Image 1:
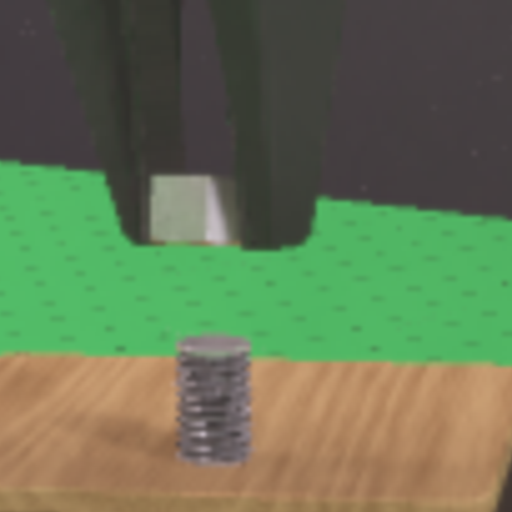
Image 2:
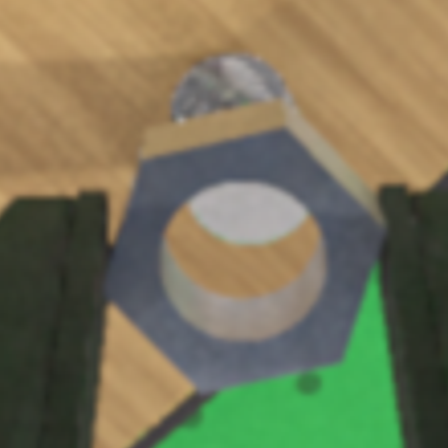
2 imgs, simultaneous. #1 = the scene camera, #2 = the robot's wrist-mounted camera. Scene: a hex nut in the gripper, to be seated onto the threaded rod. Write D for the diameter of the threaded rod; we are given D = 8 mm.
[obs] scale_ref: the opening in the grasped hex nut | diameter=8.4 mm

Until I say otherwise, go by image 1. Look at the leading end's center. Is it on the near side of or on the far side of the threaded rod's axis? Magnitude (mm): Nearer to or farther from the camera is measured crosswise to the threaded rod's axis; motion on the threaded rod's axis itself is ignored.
2.8 mm to the far side
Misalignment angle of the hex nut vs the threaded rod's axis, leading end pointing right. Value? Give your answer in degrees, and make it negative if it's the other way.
-4
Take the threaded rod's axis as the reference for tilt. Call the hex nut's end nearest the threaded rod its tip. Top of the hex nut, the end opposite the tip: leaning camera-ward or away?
Away
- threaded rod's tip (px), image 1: [212, 341]
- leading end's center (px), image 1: [217, 245]
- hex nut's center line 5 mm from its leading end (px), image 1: [220, 196]
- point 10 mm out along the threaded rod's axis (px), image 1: [211, 244]
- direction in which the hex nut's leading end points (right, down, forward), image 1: [-0.05, 1.00, 0.00]
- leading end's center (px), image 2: [242, 224]
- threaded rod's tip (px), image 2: [253, 187]
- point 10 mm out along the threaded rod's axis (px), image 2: [276, 265]
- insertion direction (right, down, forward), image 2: [-0.06, -0.37, 0.93]
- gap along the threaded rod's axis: 9.4 mm
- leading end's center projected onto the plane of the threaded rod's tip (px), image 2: [223, 154]
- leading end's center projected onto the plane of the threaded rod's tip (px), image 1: [219, 336]
